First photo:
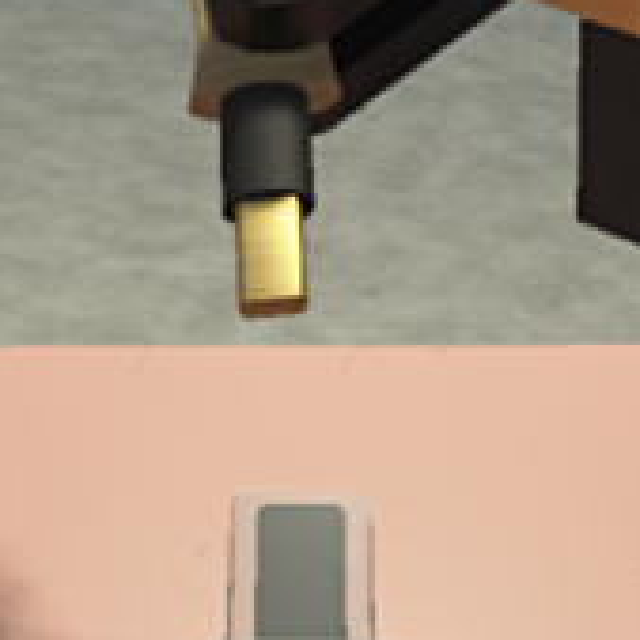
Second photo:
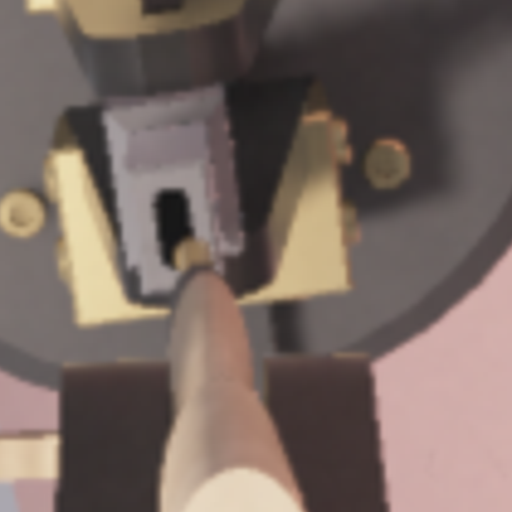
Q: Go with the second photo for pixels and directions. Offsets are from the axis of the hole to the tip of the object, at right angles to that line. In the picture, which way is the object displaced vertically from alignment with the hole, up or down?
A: Up

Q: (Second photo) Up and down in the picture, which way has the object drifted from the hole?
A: Up

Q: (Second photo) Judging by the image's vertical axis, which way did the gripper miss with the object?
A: Up

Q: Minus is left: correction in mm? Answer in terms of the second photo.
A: -1.3 mm

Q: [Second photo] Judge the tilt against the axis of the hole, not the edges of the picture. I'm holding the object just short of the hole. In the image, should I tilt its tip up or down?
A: Up
